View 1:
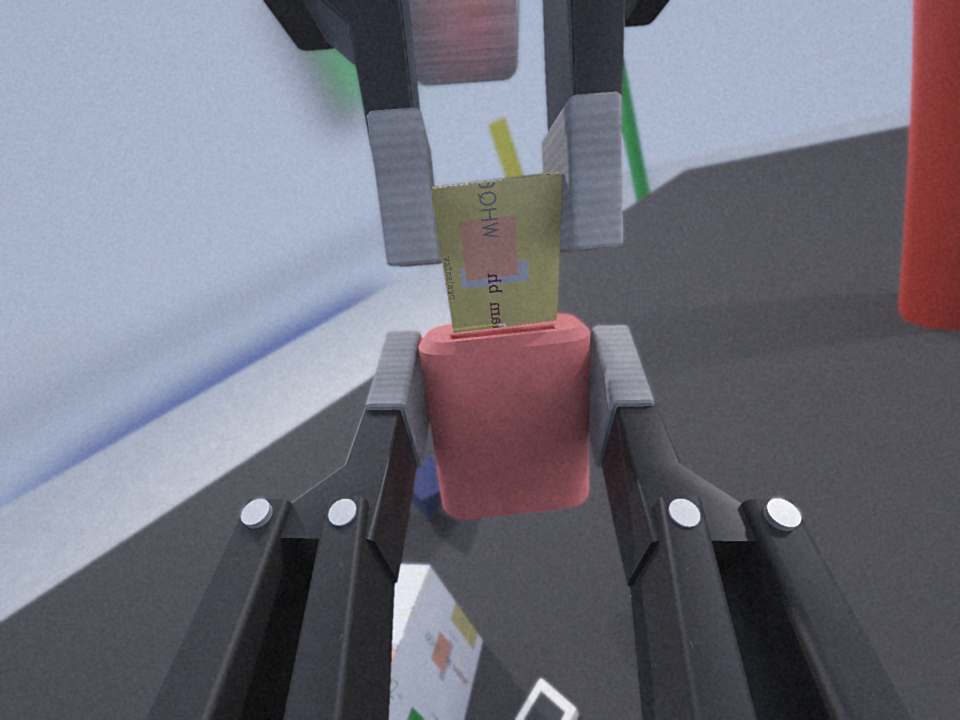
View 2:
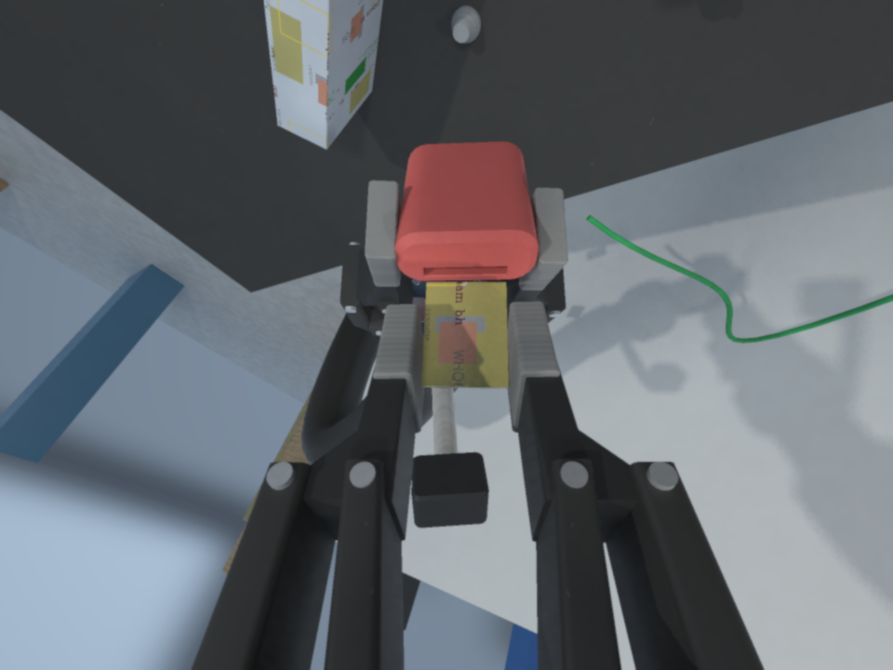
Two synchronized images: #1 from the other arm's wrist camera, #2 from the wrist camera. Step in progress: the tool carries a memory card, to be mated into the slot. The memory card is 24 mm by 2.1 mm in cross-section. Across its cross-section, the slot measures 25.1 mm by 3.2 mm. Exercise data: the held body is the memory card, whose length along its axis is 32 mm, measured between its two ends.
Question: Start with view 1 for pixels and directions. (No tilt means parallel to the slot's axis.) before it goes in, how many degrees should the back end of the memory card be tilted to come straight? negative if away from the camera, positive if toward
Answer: -17°
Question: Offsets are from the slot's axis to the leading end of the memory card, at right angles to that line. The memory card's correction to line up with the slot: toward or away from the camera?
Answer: Away
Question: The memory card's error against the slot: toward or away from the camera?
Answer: Toward
